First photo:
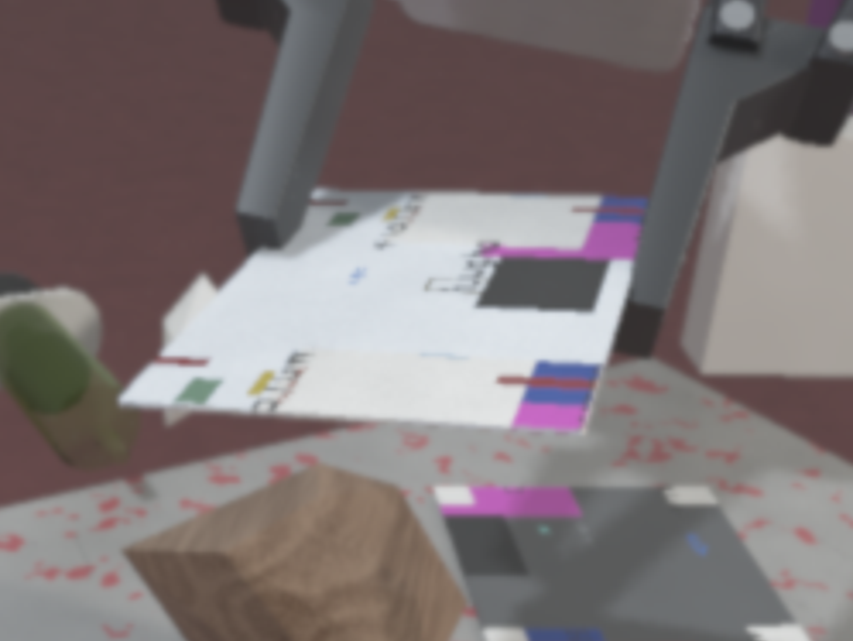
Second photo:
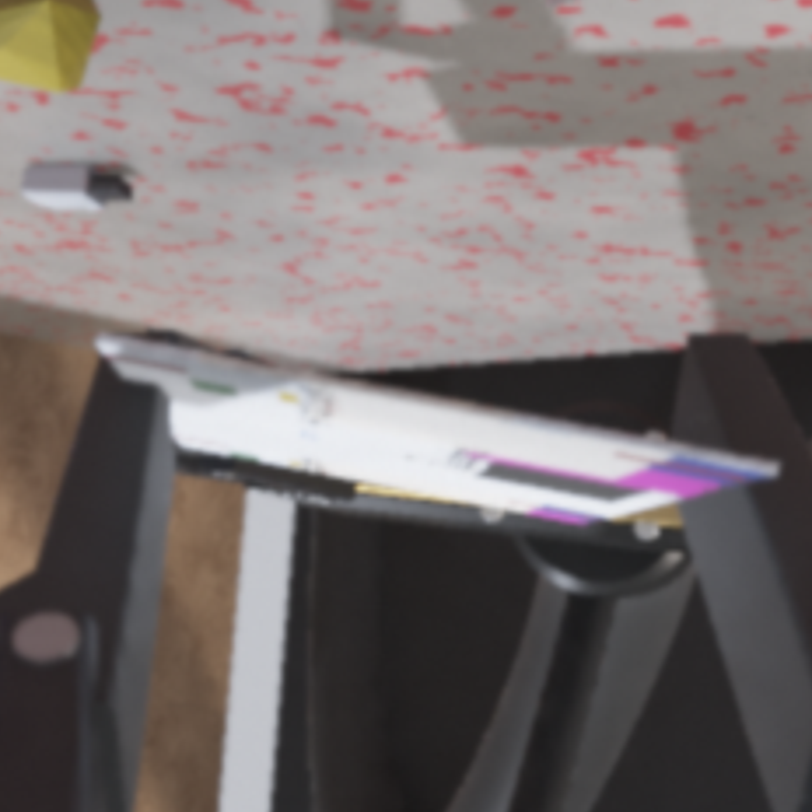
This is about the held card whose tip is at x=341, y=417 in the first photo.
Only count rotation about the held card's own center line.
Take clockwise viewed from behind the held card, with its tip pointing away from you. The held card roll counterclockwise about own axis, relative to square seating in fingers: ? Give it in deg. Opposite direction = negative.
-11.0
